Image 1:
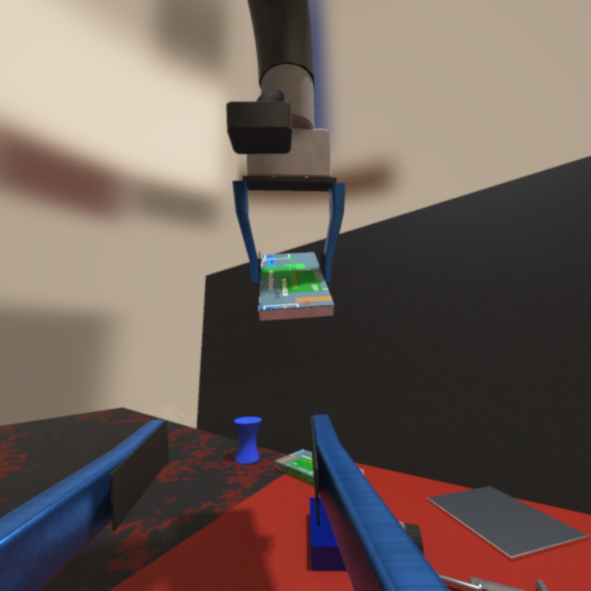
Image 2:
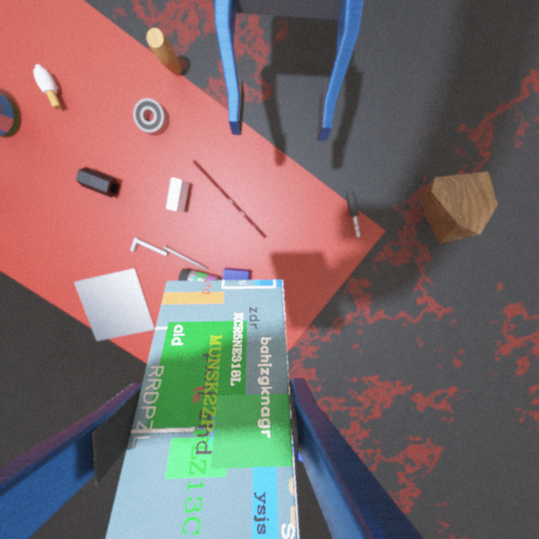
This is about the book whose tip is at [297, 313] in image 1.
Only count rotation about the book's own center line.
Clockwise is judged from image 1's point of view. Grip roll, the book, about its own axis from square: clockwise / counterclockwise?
Counterclockwise
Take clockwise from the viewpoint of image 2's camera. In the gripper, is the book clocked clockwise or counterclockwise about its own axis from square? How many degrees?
Clockwise, 3 deg
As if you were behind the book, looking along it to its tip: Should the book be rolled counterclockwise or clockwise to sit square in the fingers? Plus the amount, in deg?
Counterclockwise, 3 deg
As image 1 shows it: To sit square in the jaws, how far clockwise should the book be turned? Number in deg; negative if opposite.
3
